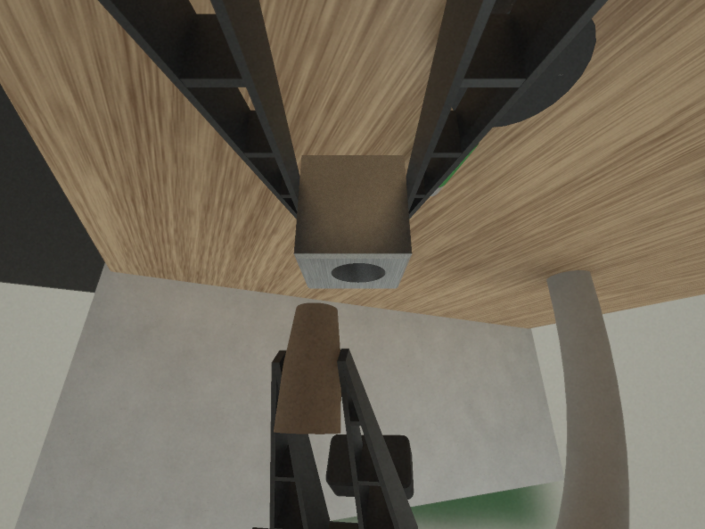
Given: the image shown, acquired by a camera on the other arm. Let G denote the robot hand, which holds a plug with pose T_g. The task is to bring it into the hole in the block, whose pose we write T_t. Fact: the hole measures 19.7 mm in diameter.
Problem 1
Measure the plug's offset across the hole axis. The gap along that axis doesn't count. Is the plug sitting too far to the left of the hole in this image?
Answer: Yes
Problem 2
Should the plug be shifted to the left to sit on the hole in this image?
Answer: No
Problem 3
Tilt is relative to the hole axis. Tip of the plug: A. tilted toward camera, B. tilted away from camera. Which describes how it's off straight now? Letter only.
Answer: B
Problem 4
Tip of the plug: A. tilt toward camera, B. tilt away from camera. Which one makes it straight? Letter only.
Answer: A
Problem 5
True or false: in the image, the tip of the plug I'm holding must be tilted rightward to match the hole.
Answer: False
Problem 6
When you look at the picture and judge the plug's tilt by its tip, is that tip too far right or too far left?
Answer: The tip is too far right.
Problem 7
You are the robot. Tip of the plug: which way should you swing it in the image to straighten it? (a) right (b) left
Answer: b
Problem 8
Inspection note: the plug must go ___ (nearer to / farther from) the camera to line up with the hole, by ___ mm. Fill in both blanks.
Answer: Nearer to, 4.4 mm
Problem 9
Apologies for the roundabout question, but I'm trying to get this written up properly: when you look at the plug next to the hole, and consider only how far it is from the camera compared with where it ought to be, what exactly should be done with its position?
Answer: Move it closer to the camera
